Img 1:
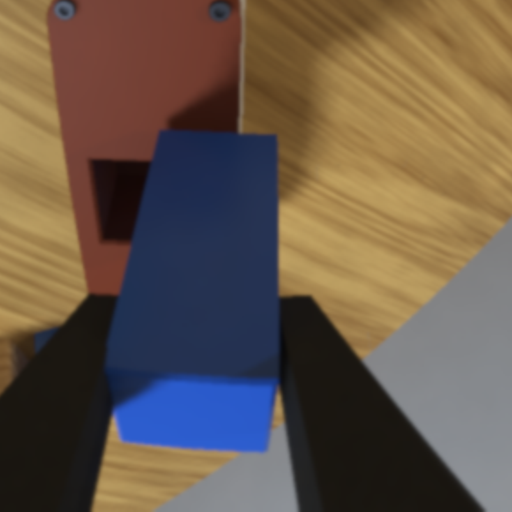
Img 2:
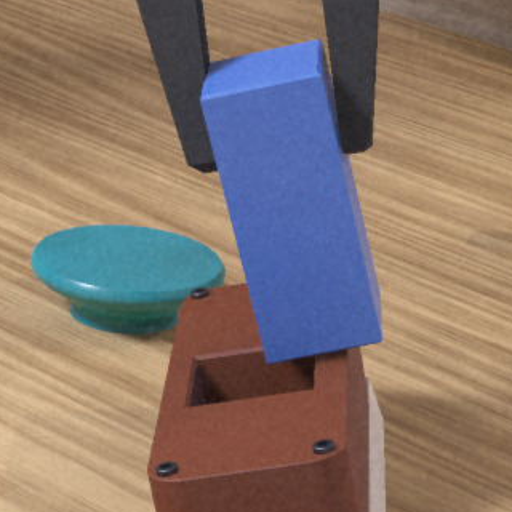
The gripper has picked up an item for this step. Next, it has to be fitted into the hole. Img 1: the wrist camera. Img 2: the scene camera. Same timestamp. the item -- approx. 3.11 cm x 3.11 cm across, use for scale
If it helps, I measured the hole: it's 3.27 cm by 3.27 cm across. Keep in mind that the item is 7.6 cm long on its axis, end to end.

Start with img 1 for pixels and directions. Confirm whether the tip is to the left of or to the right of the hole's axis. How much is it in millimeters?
Right, 18.3 mm
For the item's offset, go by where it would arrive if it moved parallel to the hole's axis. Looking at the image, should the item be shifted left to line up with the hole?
Yes
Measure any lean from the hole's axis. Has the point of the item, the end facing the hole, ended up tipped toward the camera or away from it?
Toward the camera
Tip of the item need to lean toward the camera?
No
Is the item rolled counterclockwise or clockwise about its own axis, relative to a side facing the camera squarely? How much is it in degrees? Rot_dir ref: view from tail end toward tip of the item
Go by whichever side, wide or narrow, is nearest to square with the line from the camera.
Counterclockwise, 4°
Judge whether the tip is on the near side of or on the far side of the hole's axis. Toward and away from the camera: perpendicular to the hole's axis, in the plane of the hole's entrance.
Near side
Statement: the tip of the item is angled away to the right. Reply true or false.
true
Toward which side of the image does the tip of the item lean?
Right
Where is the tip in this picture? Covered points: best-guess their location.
(218, 174)
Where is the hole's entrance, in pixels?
(151, 205)
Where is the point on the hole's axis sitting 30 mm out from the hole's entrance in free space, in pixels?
(140, 280)
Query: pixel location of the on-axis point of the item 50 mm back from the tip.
(202, 317)
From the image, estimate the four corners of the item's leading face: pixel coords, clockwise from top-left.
(163, 130), (273, 134), (268, 214), (167, 209)
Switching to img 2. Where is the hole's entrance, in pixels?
(253, 371)
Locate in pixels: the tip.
(325, 331)
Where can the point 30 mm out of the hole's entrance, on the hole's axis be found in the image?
(233, 266)
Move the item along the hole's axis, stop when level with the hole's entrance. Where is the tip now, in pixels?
(327, 340)
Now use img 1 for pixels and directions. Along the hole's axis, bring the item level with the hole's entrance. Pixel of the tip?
(218, 169)
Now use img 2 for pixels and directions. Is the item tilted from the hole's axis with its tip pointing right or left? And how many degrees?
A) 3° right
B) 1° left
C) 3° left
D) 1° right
A
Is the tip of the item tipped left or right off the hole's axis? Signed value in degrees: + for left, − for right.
-3
